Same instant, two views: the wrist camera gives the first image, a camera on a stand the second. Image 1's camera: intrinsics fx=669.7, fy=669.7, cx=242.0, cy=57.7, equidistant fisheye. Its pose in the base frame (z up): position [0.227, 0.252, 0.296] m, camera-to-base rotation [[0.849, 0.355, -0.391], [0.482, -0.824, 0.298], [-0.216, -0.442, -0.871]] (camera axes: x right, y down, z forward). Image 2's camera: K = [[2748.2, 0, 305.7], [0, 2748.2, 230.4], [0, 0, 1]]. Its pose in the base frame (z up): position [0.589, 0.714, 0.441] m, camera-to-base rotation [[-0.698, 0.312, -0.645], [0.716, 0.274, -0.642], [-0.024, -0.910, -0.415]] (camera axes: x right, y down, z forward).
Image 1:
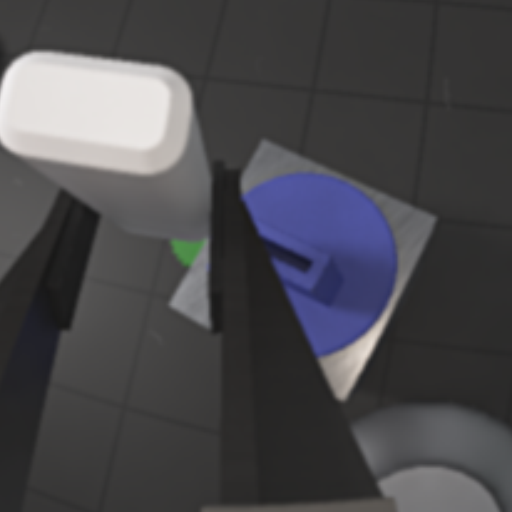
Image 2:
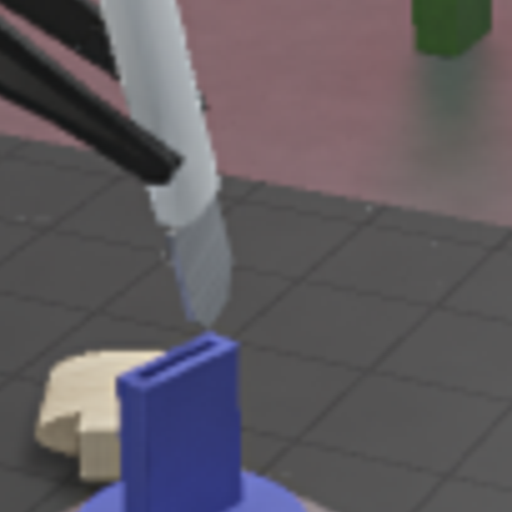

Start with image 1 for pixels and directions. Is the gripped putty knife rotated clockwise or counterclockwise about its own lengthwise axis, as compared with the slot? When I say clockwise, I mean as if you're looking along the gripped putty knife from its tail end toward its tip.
Counterclockwise
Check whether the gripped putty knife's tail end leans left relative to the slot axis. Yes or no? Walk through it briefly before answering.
Tip at (181, 230)
50 mm back along its center line: (158, 200)
If it were straight, that would be at (102, 174)
The difference has a component of 54.5 px right
At about 5.02 px/mm, that's 54.5 / 5.02 = 10.9 mm
Its tail end leans asin(10.9 / 50) = 13° that way, so its tip points left
Final answer: No
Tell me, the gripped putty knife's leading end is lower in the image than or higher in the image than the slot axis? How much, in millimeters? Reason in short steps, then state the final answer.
Tip at (181, 230), slot at (265, 245)
Gap along the axis ≈ 2.6 mm
Pushed straight in, it lands at (184, 232)
Its miss has a component of 15.6 px toward the top of the picture
Scale that way ≈ 3.83 px/mm
Offset = 15.6 / 3.83 = 4.1 mm
Final answer: Higher, 4.1 mm
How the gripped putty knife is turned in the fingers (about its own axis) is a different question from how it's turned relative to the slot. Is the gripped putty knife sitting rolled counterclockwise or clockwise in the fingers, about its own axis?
Clockwise
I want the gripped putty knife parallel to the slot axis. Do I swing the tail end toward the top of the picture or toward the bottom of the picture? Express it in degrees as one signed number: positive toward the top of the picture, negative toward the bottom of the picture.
+6
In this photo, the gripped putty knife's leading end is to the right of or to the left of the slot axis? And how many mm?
Left, 20.9 mm
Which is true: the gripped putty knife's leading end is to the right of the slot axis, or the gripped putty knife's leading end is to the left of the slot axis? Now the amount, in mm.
Left, 20.9 mm
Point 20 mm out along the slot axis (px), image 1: (248, 228)
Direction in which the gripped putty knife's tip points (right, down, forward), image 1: [0.00, 0.36, 0.93]
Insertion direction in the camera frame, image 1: [0.22, 0.44, 0.87]
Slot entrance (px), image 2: (176, 359)
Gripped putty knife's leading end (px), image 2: (216, 314)
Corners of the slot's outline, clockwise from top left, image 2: (133, 375), (209, 339), (219, 344), (143, 379)
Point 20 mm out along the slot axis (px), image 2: (173, 286)
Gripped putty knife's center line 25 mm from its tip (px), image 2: (196, 235)
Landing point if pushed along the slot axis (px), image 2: (216, 323)
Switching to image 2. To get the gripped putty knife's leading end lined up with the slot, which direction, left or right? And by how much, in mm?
Left, 10.3 mm
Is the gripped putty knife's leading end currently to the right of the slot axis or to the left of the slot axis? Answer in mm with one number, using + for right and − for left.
+10.3
